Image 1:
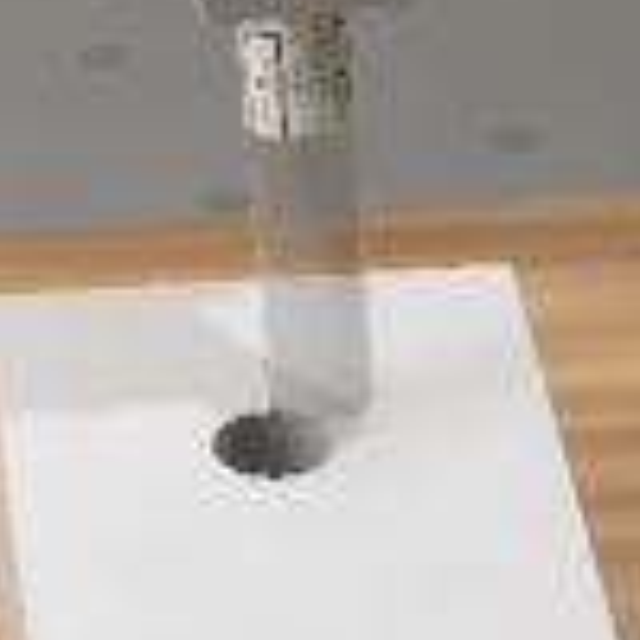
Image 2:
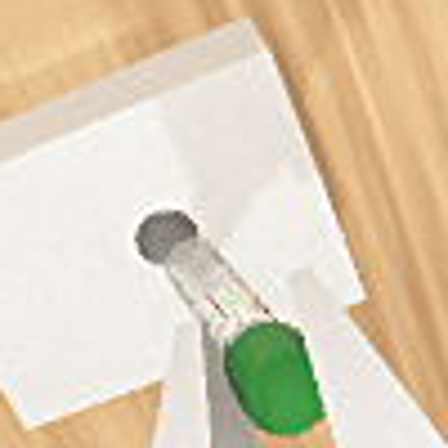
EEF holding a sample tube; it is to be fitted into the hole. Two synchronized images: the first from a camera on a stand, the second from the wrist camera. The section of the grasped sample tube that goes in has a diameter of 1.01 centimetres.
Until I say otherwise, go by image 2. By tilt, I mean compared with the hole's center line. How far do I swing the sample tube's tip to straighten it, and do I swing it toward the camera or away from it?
6.3°, toward the camera

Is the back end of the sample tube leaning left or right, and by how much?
Right, 10.0°

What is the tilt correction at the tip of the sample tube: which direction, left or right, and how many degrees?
Right, 10.0°

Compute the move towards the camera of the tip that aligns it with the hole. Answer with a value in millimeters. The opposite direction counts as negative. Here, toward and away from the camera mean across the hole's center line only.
4.0

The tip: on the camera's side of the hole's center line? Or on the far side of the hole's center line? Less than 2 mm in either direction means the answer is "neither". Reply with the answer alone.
Far side

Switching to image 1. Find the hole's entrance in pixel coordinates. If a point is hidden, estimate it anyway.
x=273, y=444

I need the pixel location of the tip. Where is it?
x=322, y=403

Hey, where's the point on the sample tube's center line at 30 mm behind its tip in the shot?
x=299, y=104

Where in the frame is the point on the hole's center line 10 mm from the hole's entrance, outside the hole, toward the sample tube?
x=274, y=354

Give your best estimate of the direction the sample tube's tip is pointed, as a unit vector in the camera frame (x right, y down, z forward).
[0.06, 0.96, 0.27]

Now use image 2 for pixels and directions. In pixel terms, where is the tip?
x=190, y=262

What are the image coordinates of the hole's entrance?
x=167, y=238

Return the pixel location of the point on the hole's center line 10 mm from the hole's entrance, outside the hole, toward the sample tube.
x=170, y=262

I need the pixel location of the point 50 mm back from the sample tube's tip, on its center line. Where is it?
x=272, y=370

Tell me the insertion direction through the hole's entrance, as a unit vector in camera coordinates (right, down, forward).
[-0.02, -0.43, 0.90]

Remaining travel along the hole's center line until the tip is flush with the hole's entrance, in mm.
2.7 mm

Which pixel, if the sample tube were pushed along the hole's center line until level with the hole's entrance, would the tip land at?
x=190, y=256

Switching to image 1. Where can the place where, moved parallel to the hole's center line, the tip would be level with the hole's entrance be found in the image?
x=322, y=427
